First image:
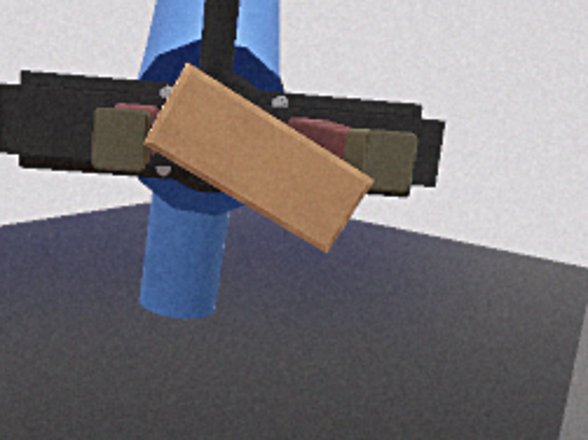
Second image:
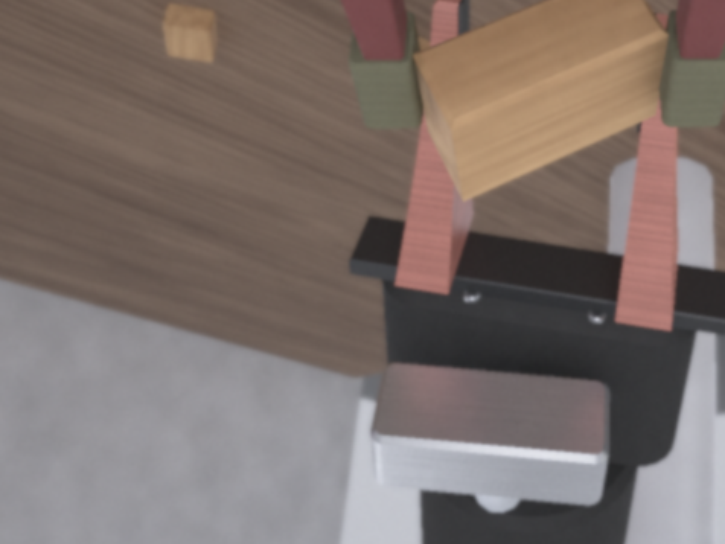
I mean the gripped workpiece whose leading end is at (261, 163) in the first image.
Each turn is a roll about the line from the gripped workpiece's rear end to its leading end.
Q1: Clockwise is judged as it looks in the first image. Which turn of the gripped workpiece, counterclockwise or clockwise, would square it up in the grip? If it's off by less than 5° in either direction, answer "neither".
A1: Counterclockwise
